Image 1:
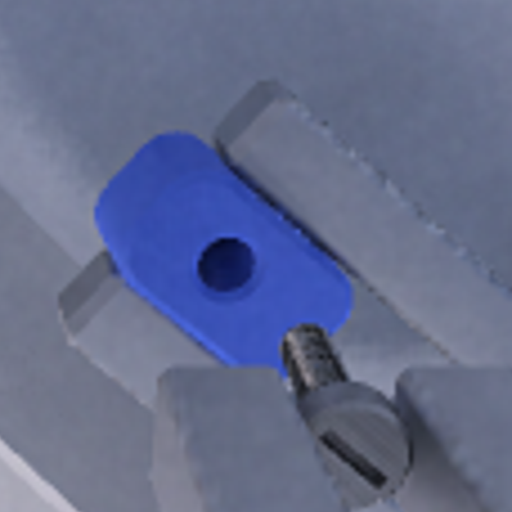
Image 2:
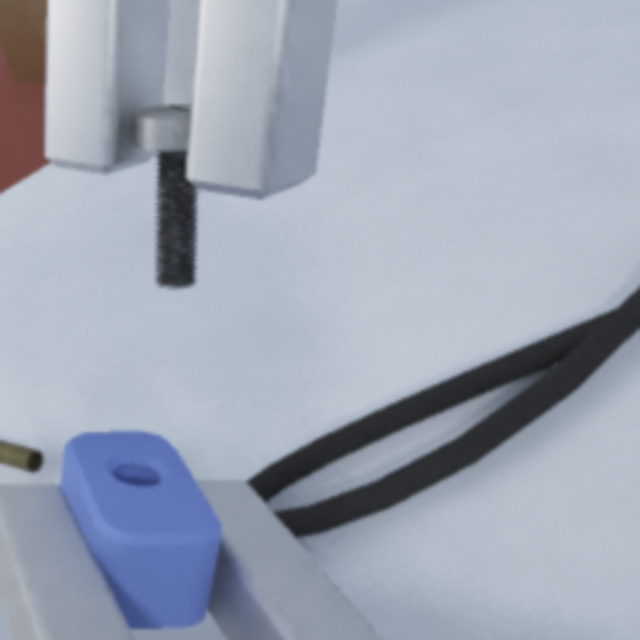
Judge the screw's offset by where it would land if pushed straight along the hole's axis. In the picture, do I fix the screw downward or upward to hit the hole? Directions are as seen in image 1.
Fix it downward in the picture.

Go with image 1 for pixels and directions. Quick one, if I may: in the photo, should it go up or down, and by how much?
Down, 3.5 mm

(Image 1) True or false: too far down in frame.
False

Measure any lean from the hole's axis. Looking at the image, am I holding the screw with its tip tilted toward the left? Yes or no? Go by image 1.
No
